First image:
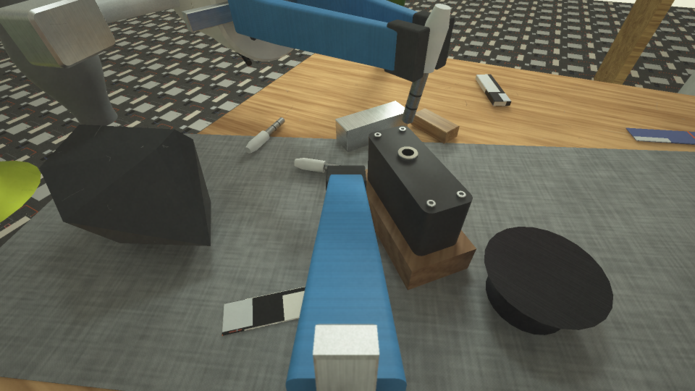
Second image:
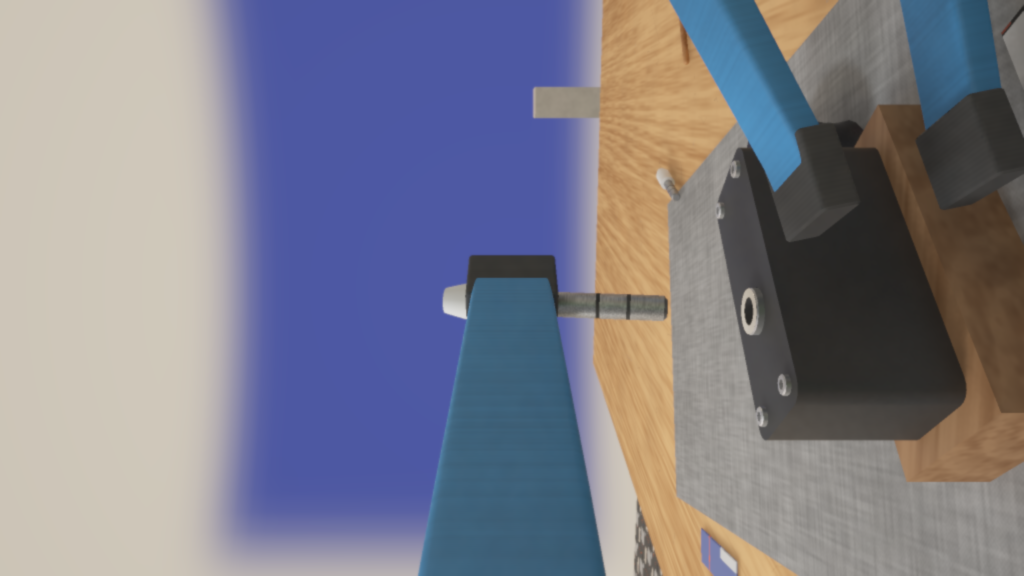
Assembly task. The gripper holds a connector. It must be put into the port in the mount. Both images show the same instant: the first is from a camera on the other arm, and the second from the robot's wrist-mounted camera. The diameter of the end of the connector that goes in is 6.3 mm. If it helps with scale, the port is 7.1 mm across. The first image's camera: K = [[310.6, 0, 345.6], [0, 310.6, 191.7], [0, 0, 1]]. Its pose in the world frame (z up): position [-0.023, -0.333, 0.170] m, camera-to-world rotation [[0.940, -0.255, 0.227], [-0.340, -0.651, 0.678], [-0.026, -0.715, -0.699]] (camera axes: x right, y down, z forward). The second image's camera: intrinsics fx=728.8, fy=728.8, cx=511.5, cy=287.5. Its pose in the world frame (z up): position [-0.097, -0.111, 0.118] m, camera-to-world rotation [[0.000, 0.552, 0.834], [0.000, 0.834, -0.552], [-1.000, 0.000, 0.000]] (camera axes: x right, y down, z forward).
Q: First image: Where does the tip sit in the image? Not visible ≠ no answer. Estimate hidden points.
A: (406, 121)
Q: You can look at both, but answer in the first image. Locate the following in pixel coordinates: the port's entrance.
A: (407, 152)
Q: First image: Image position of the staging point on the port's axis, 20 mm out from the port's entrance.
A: (412, 122)
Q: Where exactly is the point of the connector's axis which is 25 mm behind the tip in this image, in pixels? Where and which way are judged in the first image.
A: (420, 77)
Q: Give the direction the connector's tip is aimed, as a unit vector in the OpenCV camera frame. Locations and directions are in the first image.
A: [-0.12, 0.66, 0.74]
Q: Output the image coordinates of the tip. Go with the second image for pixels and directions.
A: (667, 308)
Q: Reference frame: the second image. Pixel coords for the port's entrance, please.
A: (748, 311)
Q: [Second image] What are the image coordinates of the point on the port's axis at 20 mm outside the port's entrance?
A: (668, 311)
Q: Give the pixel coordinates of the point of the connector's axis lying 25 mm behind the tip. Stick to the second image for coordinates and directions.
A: (566, 304)
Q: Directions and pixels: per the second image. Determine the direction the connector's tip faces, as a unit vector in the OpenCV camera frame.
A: [0.99, 0.03, -0.15]
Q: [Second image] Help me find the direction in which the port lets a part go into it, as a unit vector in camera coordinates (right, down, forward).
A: [1.00, 0.00, 0.00]
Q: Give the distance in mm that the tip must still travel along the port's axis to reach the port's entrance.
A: 21.0 mm
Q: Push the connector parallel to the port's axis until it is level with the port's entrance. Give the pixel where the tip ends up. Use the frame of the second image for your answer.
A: (752, 308)
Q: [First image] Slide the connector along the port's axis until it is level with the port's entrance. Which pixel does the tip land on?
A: (402, 152)
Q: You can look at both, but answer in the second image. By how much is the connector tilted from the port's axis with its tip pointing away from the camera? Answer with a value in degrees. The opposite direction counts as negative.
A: -9
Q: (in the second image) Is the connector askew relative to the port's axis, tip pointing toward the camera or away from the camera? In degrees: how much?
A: 9° toward
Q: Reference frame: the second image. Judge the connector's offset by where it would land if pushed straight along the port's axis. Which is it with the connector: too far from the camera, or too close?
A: Too close to the camera, 2.9 mm.
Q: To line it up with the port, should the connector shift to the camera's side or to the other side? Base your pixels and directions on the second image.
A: the other side
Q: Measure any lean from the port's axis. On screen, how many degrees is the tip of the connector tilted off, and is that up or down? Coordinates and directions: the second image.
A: 2°, down
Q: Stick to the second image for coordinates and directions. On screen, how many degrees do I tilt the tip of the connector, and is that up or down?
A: 2°, up
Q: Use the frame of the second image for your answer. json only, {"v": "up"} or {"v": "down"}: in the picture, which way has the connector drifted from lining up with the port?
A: {"v": "up"}
